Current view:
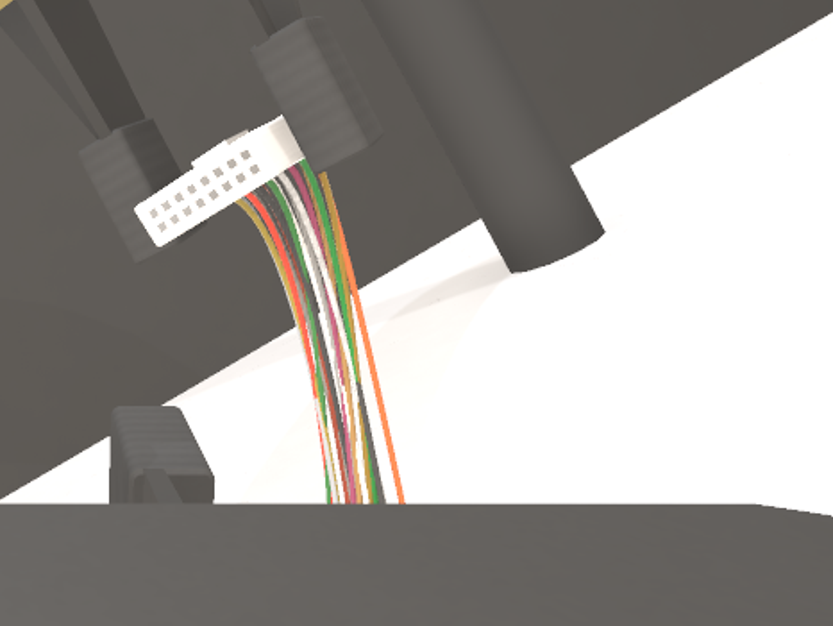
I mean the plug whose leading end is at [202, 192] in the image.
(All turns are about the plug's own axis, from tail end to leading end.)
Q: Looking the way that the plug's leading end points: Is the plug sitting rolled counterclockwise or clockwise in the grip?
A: clockwise
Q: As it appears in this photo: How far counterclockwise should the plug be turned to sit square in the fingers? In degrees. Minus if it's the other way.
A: -4
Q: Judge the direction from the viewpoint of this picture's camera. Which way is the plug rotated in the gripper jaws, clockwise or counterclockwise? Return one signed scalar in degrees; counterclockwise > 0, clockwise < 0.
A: 4
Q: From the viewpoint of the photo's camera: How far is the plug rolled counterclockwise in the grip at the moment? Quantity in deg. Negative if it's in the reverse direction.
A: 4
